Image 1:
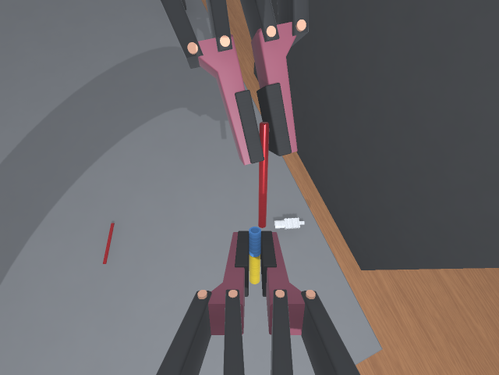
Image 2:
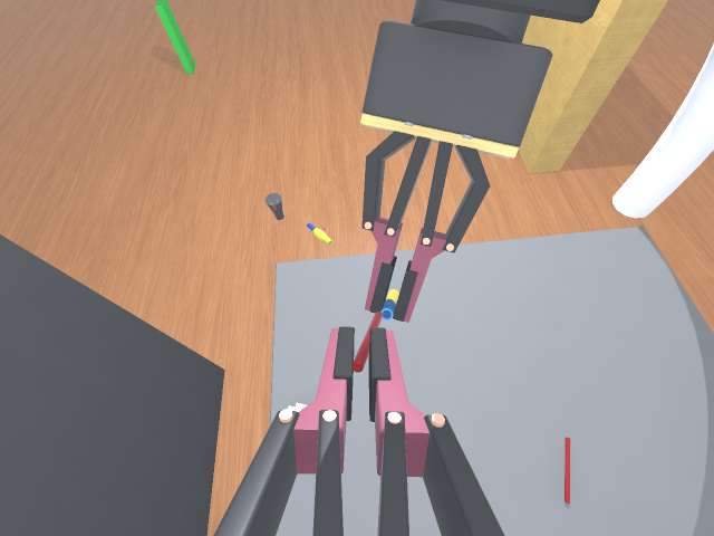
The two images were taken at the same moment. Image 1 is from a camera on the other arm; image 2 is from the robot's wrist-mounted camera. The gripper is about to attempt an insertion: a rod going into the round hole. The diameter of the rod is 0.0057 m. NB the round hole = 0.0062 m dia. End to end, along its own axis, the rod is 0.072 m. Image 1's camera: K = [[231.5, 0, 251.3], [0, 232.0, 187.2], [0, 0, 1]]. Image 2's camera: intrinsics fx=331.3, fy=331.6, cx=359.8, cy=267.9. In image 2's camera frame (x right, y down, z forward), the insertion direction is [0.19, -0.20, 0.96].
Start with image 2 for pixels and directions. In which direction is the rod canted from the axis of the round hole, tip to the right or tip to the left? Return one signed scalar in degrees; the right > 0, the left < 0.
0
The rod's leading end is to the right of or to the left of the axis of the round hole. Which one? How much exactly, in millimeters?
Left, 5.0 mm
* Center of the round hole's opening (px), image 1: (255, 230)
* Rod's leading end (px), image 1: (262, 226)
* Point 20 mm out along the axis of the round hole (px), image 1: (255, 206)
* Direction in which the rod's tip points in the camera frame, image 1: [0.00, 0.89, 0.46]
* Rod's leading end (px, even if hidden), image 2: (378, 315)
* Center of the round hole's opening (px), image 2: (386, 314)
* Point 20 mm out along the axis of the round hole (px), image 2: (383, 325)
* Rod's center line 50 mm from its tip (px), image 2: (365, 347)
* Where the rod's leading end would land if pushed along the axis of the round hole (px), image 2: (379, 314)
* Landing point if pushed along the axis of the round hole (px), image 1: (262, 229)
